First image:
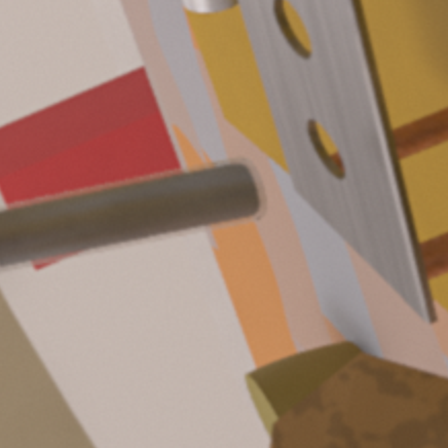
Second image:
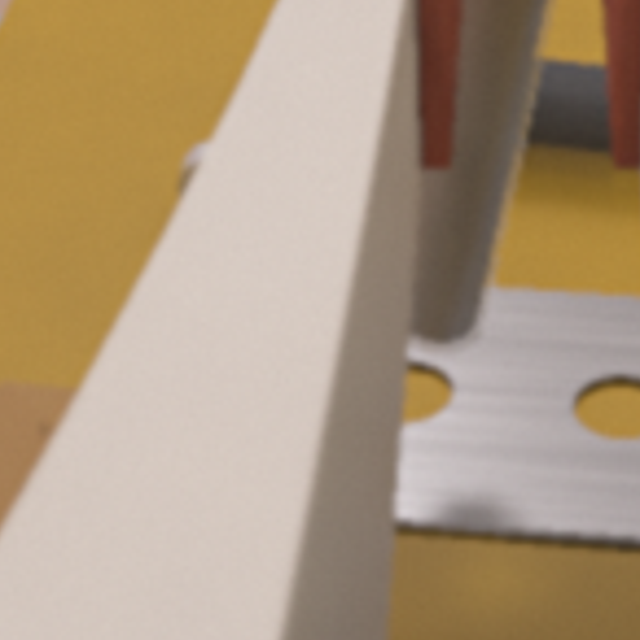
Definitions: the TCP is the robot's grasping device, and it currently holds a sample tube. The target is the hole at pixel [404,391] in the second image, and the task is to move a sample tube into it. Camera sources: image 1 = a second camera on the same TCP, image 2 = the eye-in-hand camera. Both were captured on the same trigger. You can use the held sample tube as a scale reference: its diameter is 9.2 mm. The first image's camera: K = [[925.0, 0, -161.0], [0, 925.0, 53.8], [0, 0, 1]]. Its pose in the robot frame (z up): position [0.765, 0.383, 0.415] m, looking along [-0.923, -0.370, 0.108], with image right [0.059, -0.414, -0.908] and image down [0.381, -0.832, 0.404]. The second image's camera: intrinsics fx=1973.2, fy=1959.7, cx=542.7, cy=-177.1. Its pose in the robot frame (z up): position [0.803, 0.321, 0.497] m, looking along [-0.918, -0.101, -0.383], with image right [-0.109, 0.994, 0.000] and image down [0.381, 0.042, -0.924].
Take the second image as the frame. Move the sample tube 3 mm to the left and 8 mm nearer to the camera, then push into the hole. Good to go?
No. That move goes the wrong way. Swing the sample tube's rear end 11° to the left, pivoting on its tip. Shift the sample tube 3 mm to the left and 8 mm further from the camera. Then push it straight in.
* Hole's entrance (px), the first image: (325, 149)
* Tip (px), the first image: (254, 187)
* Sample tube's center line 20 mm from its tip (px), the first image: (114, 215)
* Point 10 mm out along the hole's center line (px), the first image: (261, 175)
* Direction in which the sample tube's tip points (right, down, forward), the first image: [0.97, -0.22, -0.09]
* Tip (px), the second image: (432, 327)
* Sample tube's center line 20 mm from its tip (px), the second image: (471, 142)
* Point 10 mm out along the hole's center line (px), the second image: (401, 308)
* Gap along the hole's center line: 14 mm
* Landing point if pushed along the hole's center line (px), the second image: (435, 443)
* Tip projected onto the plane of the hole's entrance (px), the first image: (347, 149)
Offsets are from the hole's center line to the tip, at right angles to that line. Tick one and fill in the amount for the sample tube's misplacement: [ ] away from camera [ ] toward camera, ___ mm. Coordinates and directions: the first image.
Toward camera, 8 mm
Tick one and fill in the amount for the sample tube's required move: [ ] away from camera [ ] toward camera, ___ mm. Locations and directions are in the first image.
Away from camera, 8 mm
